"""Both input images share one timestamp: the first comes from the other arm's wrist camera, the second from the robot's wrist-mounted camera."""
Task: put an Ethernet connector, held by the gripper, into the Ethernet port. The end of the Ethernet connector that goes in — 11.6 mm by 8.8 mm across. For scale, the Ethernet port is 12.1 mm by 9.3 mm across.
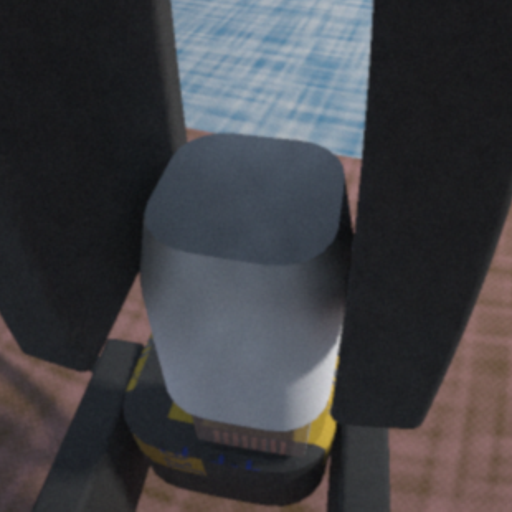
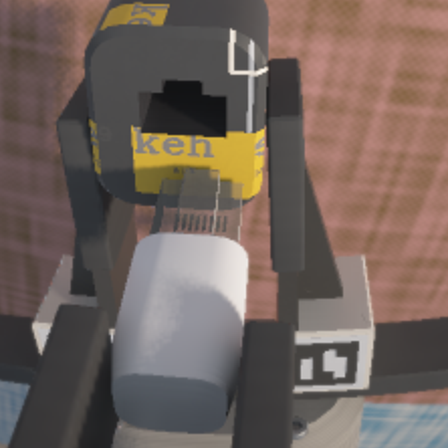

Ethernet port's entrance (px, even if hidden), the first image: x=258, y=328
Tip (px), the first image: x=256, y=424
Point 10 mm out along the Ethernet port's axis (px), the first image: x=256, y=282
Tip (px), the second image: x=202, y=196
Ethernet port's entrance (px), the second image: x=182, y=115
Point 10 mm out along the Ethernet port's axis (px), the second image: x=172, y=160
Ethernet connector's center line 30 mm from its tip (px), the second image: x=177, y=360
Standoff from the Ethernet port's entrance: 1.1 mm
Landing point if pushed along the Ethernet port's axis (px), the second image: x=203, y=191
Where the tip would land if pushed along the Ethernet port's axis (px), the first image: x=257, y=428

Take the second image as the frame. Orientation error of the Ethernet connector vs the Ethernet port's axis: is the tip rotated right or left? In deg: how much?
Left, 1 deg

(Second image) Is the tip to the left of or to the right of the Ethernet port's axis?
Right

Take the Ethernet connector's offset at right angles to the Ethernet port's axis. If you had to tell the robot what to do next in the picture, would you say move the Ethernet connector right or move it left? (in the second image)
I'd say move it left.

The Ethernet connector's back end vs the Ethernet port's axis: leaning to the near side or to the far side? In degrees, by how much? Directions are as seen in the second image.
Near side, 1 deg

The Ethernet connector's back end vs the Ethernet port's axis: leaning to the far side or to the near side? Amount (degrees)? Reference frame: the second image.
Near side, 1 deg

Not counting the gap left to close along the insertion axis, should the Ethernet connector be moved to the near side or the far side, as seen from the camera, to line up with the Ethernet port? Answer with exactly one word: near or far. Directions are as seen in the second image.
near

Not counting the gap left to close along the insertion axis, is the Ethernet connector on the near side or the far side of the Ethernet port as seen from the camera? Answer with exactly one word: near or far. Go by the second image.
far
